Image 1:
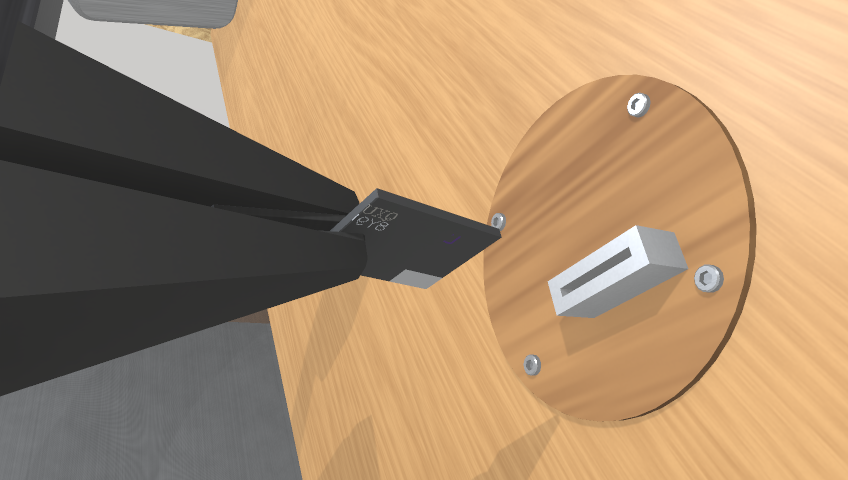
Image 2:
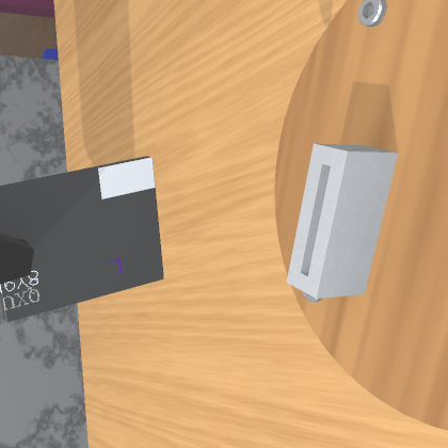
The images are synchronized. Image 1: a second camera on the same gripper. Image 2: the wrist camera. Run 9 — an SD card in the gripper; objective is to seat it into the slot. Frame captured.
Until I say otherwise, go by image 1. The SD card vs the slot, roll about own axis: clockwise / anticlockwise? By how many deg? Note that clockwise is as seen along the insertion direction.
4° anticlockwise

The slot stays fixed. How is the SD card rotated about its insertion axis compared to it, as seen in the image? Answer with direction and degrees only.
counterclockwise 4 degrees

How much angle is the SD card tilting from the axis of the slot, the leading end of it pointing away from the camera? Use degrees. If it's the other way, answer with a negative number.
10

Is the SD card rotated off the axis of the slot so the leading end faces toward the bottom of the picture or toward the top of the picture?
down

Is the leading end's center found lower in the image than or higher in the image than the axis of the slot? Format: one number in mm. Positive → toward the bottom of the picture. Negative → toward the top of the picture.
0.7

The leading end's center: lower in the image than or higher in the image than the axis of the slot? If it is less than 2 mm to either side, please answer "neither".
neither

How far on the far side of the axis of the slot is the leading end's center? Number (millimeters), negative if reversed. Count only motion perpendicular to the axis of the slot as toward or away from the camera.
1.0

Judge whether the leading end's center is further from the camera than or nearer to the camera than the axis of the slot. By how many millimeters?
1.0 mm further
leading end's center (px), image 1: (461, 260)
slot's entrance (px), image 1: (593, 273)
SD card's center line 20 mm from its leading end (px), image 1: (389, 241)
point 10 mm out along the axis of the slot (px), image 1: (563, 269)
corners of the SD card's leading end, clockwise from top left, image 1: (425, 281), (499, 228), (502, 237), (426, 289)
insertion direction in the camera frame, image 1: [0.86, 0.11, 0.50]
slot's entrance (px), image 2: (315, 221)
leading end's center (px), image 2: (156, 218)
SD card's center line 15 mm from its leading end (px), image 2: (83, 236)
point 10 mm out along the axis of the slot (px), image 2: (277, 222)
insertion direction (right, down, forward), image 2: [0.92, -0.04, 0.39]
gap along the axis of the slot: 38.8 mm
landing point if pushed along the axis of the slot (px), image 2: (315, 215)
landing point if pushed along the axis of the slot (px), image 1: (590, 275)
